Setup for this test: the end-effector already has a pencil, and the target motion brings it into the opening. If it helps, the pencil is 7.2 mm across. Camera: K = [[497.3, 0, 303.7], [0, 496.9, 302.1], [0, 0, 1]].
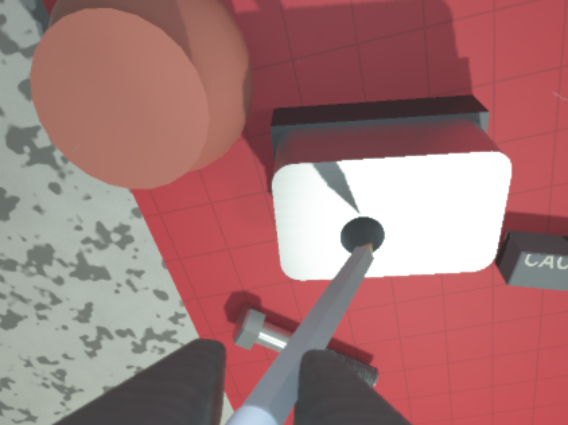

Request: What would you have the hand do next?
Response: Tilt the pencil's tail end 12° to the right and 18° further from the camera, pivoting on its leading end. Then push it straight in.
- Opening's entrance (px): (362, 236)
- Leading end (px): (370, 244)
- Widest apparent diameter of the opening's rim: 46 px
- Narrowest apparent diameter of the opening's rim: 39 px
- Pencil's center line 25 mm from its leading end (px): (354, 269)
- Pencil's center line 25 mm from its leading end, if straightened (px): (380, 291)
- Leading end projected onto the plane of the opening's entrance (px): (368, 230)
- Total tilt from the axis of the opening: 22°
